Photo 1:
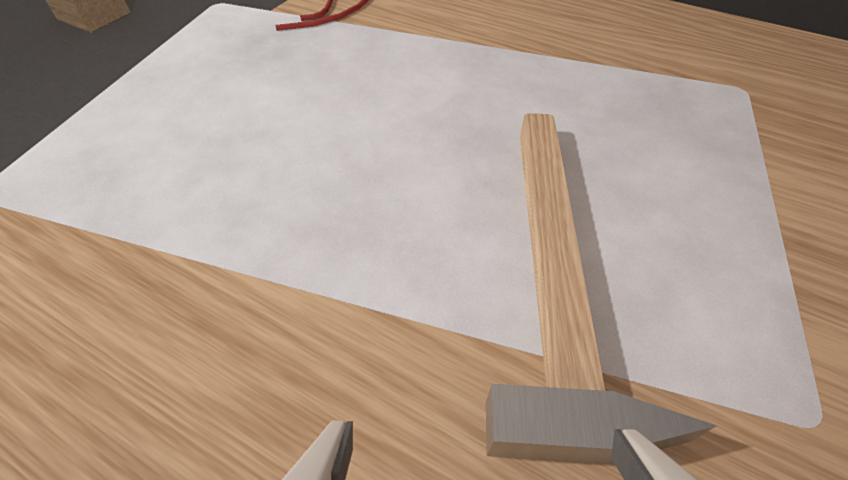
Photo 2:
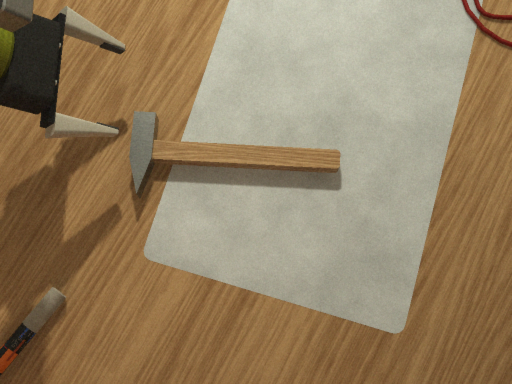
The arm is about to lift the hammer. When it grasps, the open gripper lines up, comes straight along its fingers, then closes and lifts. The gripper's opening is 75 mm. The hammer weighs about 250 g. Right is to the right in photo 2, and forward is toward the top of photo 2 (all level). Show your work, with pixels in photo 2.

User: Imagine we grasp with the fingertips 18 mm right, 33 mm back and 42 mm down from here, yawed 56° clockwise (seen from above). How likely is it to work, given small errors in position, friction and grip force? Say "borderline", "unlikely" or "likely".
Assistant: Open fingertips: (111, 160) and (178, 119)
Their height above the table: 10 mm
Way in: clear.
The fingers overlap it by 22 mm from their tips.
Width at the pads: 36 mm
Once gripped, the pads press on it head-on.
Weight: about 250 g
Center of mass: (156, 148)
The pads can hold that.
Answer: likely
